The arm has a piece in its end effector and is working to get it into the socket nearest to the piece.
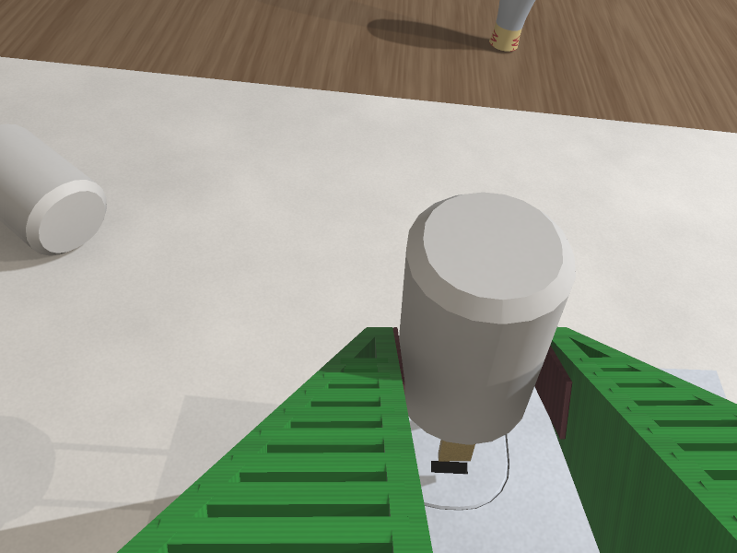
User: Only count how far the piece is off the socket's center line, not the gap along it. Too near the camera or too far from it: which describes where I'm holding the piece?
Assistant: Too near the camera.
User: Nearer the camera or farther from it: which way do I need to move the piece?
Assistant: Farther from it.
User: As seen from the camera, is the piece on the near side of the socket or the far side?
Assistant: near
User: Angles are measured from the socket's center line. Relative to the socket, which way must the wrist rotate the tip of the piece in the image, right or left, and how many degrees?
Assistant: Right, 2.4 degrees
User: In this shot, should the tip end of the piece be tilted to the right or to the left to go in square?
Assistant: It should be tilted to the right.
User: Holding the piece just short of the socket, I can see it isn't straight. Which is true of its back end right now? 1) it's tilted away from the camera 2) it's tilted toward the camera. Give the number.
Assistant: 2
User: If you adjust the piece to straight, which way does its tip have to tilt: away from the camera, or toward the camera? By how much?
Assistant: Toward the camera, 2.5 degrees
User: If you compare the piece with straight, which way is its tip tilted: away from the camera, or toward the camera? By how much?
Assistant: Away from the camera, 2.5 degrees
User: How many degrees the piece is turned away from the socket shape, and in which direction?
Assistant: 4.1° counterclockwise
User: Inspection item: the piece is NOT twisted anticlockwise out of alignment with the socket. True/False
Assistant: False
